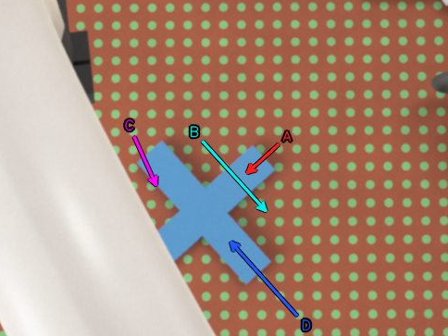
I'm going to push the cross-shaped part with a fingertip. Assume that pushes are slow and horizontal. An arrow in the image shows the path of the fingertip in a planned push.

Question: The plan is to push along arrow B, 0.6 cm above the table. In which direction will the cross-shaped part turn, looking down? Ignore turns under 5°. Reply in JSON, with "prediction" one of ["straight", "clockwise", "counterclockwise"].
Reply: {"prediction": "clockwise"}
